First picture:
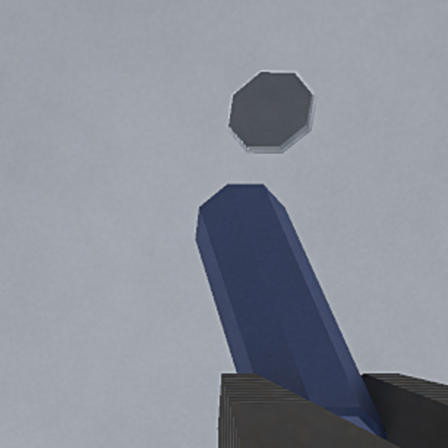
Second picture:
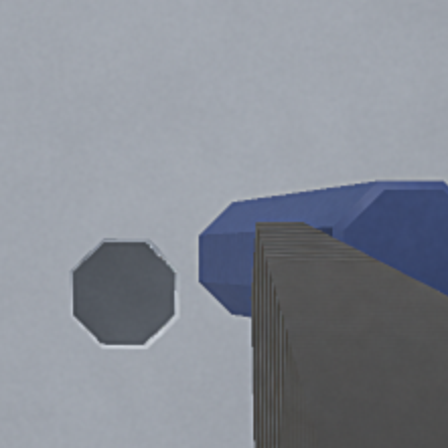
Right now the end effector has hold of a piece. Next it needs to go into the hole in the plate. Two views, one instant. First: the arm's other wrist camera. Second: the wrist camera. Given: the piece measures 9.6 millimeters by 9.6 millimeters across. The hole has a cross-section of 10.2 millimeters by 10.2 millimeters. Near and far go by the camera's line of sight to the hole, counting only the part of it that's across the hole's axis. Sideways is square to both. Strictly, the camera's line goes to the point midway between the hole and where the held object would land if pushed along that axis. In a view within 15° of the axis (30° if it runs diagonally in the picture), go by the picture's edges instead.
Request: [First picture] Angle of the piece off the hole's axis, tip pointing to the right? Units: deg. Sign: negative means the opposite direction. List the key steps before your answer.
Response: Tip at [238, 221]
30 mm back along its center line: [293, 364]
If it were straight, that would be at [295, 361]
The difference has a component of 3.6 px to the left
At about 10.97 px/mm, that's 3.6 / 10.97 = 0.3 mm
Its back end leans asin(0.3 / 30) = 1° that way, so its tip points to the right
Final answer: 1
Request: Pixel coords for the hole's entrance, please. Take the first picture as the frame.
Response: [271, 112]
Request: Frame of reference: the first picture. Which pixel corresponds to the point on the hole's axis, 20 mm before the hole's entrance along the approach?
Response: [306, 178]
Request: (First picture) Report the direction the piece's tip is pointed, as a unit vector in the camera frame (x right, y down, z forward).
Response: [0.01, -0.58, 0.81]
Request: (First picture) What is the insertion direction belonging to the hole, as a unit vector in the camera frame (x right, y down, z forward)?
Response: [0.00, -0.57, 0.82]
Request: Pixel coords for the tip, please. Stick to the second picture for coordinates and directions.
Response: [253, 258]
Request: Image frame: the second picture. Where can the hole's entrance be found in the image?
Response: [125, 294]
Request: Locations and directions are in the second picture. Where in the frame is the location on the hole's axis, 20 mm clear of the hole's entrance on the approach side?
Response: [157, 301]
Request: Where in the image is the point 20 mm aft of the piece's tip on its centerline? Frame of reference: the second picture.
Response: [312, 258]
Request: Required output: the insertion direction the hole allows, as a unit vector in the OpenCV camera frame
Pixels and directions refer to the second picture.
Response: [0.00, -0.03, 1.00]
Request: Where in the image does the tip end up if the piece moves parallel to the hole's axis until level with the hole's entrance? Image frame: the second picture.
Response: [204, 255]
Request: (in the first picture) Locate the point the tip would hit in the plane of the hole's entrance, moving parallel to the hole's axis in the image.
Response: [206, 141]
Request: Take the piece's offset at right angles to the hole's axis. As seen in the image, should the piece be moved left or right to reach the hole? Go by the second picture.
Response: Left
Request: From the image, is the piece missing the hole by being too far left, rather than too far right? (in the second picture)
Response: No
